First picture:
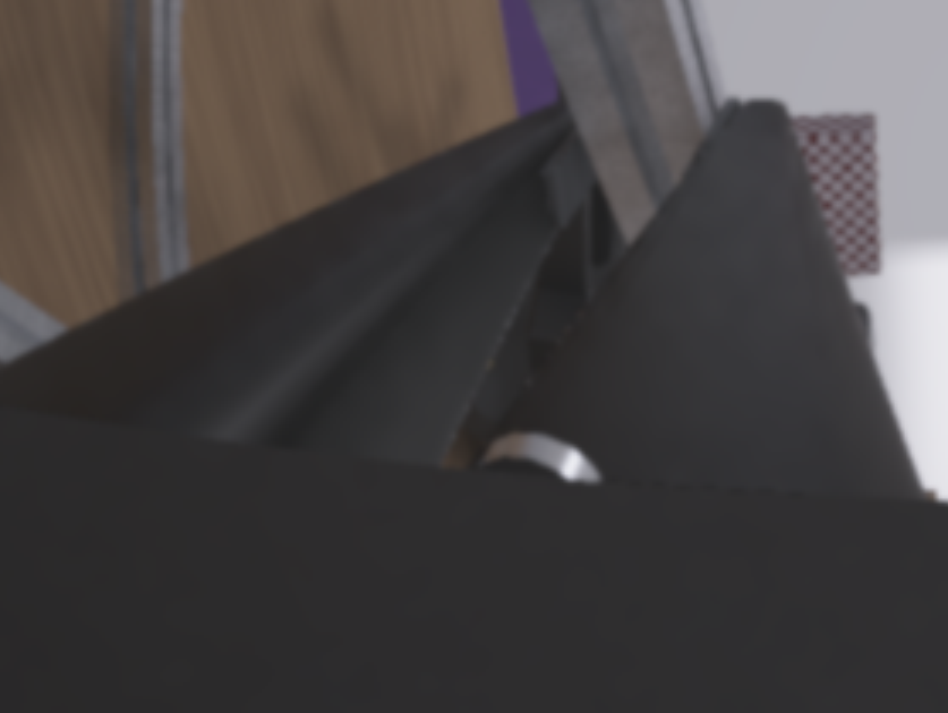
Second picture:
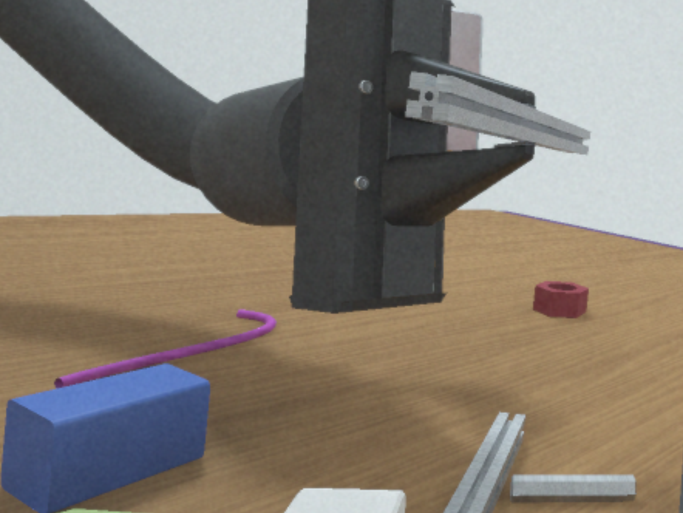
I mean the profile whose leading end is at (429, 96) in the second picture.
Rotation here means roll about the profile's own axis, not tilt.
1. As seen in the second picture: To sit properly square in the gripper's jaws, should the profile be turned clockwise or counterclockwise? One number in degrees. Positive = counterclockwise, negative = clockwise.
7
